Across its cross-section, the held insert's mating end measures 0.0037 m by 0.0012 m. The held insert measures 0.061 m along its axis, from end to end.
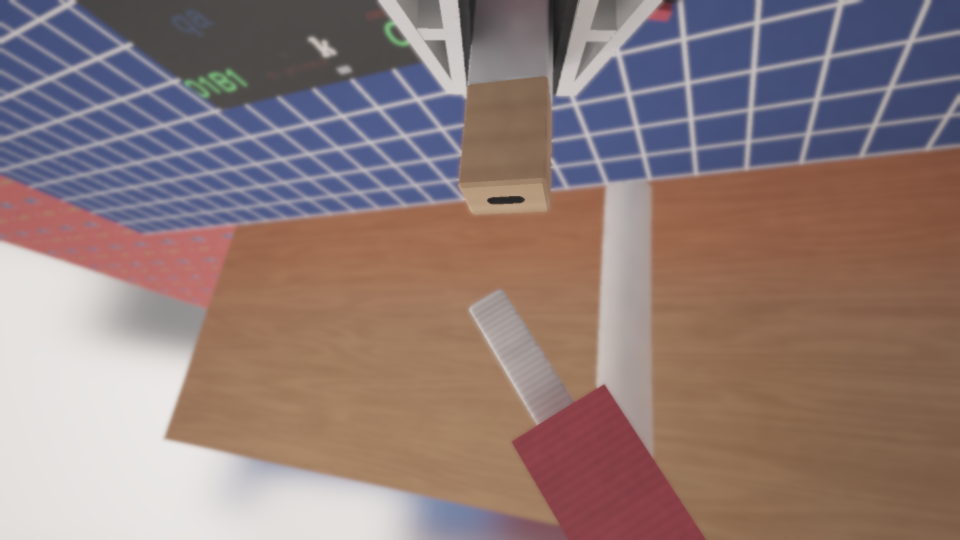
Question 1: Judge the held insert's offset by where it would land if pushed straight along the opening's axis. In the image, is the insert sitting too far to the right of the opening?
No

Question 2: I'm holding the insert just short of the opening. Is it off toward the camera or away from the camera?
It's off toward the camera.

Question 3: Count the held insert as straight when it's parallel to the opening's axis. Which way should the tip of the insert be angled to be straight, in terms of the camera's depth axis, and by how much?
Toward the camera, 8.7°

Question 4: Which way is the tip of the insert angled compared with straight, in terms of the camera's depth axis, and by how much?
Away from the camera, 8.7°

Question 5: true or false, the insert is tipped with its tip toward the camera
false

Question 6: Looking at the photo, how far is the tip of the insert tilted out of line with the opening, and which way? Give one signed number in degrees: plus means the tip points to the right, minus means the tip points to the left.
-32.5°

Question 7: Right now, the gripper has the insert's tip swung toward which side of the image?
Left

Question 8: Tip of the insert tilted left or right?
Left
